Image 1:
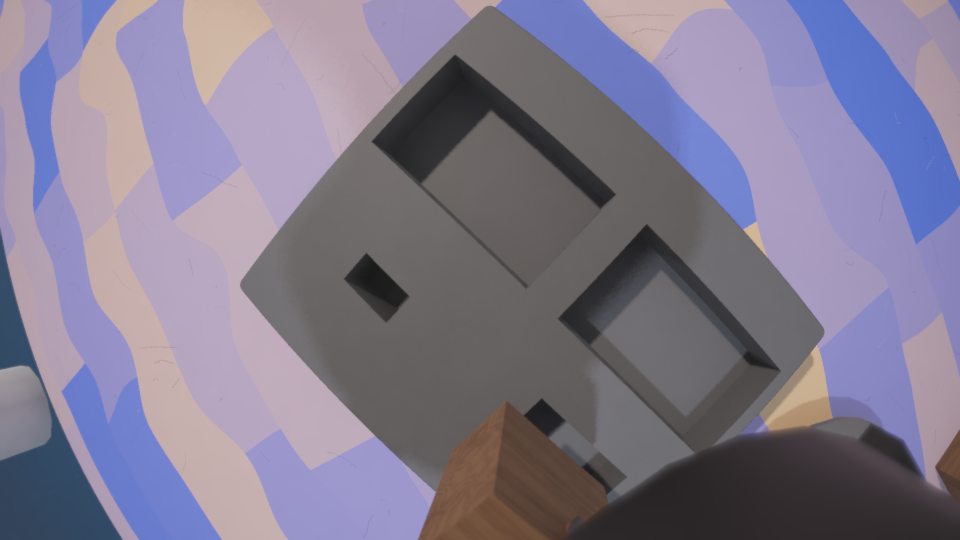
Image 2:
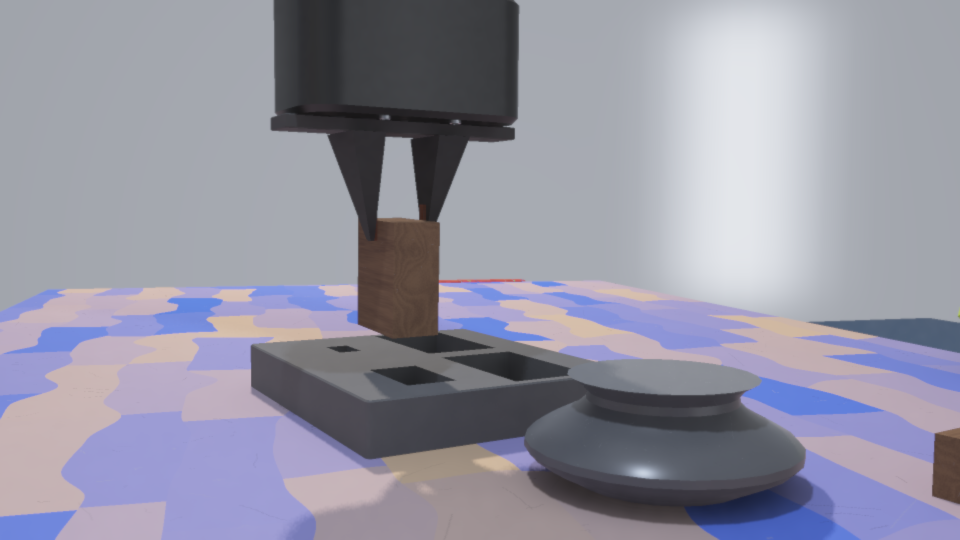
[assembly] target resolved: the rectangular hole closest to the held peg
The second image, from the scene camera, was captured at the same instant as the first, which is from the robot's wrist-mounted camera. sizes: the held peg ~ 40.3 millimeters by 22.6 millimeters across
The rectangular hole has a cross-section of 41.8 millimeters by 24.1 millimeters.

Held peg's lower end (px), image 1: (528, 470)
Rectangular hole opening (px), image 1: (559, 463)
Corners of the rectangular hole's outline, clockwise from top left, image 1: (489, 446), (541, 398), (627, 476), (575, 520)
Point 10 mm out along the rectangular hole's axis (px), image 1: (560, 476)
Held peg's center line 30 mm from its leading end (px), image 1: (528, 528)
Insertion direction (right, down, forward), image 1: [0.12, -0.02, 0.99]
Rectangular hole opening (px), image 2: (411, 375)
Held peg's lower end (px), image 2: (396, 329)
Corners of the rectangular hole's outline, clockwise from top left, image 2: (369, 369), (415, 365), (456, 380), (407, 385)
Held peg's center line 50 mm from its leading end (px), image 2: (398, 222)
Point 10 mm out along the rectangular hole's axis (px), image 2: (411, 353)
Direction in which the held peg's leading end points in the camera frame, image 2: [-0.02, 0.99, 0.11]
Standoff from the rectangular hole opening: 2.0 cm
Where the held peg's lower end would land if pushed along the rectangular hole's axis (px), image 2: (396, 371)
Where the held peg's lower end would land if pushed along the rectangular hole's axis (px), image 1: (530, 445)
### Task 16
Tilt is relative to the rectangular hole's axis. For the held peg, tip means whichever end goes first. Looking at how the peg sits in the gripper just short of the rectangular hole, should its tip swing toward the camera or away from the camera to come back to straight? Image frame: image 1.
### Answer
Its tip should swing 1.8° away from the camera.
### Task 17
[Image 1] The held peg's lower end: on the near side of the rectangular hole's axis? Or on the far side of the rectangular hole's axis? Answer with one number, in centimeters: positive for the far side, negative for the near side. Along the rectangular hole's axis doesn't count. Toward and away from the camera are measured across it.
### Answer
-0.7
